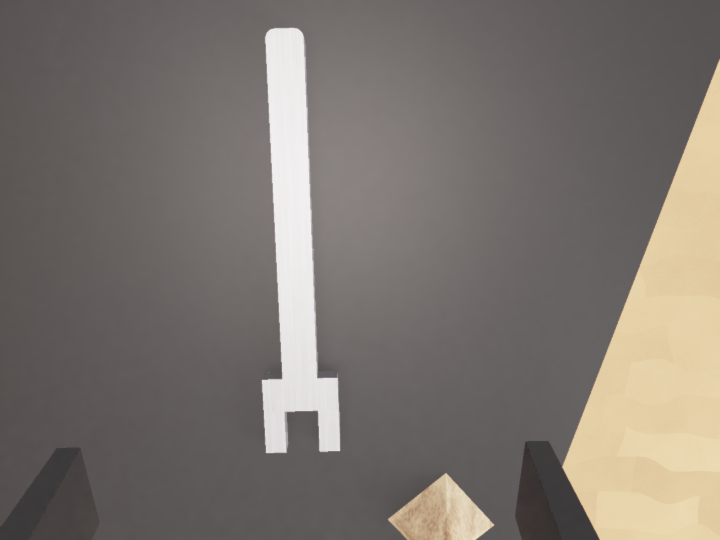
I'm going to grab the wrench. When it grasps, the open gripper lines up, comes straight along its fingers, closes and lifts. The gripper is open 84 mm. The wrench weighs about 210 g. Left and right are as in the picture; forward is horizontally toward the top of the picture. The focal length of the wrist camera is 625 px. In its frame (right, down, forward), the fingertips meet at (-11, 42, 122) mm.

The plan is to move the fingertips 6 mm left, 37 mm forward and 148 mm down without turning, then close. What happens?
It's held firmly, and lifts cleanly.

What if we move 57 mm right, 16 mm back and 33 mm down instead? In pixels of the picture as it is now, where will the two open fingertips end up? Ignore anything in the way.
(377, 476) and (707, 471)

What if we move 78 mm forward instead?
(53, 72) and (541, 68)

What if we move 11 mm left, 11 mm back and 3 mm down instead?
(44, 530) and (457, 523)
